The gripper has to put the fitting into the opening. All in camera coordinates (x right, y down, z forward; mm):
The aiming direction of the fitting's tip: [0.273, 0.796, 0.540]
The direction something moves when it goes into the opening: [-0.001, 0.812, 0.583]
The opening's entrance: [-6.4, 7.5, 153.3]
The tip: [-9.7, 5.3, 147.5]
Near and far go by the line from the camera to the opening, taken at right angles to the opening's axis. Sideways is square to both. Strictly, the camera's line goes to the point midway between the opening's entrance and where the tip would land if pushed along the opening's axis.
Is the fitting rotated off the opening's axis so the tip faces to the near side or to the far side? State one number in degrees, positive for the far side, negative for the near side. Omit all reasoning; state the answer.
-3
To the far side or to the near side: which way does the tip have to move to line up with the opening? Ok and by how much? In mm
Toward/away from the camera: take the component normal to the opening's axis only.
far side, 3.2 mm
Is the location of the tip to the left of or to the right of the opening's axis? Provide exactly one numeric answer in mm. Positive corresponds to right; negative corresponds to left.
-3.5
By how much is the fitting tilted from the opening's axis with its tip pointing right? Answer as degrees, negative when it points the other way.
+16
